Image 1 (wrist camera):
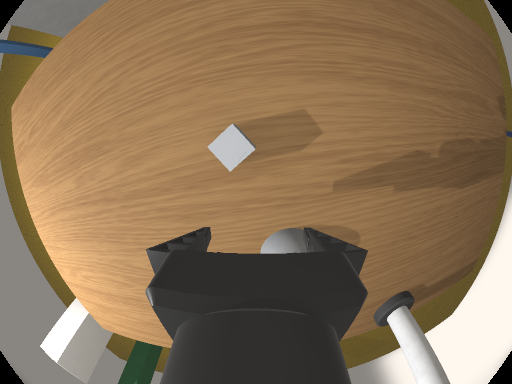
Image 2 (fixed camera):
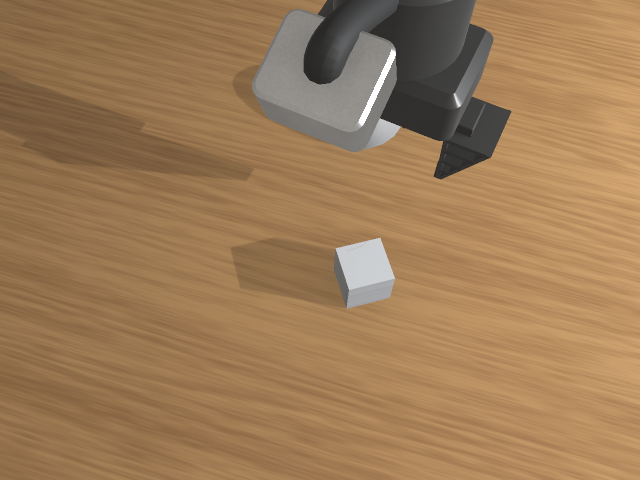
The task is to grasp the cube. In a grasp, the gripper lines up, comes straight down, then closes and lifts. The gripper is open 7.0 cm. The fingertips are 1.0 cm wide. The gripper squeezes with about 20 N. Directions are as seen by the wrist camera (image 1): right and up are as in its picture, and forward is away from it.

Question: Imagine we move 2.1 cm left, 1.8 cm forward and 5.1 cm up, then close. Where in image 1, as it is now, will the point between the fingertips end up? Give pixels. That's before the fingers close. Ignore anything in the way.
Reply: (232, 168)

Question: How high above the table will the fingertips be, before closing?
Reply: 1.5 cm

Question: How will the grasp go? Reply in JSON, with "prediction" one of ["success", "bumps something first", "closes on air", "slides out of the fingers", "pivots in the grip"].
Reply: {"prediction": "slides out of the fingers"}

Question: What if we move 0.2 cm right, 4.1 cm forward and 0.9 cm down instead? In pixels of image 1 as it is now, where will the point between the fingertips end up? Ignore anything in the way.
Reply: (259, 233)

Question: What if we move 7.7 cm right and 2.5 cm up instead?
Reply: (352, 199)

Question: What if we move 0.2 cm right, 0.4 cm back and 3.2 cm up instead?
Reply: (260, 190)
